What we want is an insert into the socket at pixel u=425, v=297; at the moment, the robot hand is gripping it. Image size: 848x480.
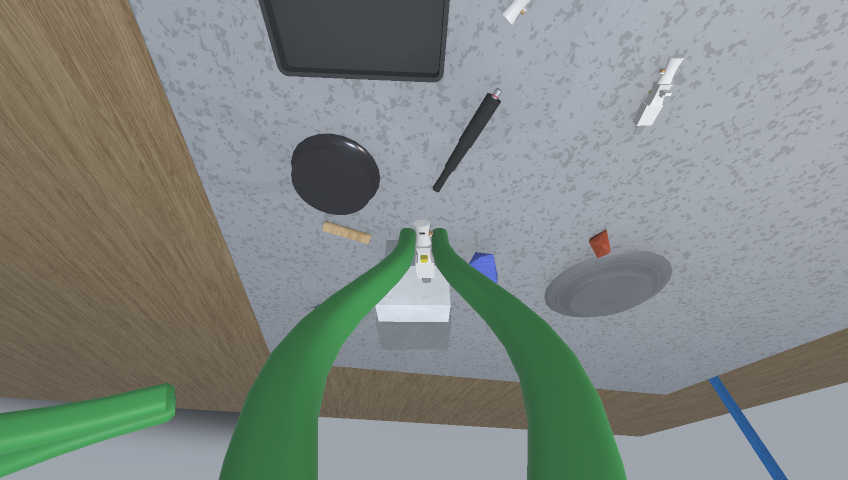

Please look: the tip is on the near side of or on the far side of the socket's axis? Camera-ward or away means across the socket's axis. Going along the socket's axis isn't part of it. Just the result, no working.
Near side
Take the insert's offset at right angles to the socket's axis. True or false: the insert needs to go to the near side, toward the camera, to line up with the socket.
False
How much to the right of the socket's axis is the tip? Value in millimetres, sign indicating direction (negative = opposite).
0.9
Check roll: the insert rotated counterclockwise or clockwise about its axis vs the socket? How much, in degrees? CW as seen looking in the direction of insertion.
Unclear from this view: probably between 20.0° clockwise and 18.0° counterclockwise. I'd look again from closer, or from another side.
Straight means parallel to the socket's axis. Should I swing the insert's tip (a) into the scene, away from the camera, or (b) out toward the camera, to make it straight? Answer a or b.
a
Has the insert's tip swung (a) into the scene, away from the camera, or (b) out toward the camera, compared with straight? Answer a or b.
b
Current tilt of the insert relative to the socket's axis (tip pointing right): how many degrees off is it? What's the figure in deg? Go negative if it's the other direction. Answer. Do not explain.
3.8
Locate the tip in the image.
(426, 281)
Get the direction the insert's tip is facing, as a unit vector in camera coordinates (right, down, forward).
[0.07, 0.73, 0.68]
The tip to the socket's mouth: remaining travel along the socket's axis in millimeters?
39.3 mm
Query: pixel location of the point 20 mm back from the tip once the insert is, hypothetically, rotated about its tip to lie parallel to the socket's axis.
(427, 260)
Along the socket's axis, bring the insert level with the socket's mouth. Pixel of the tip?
(426, 315)
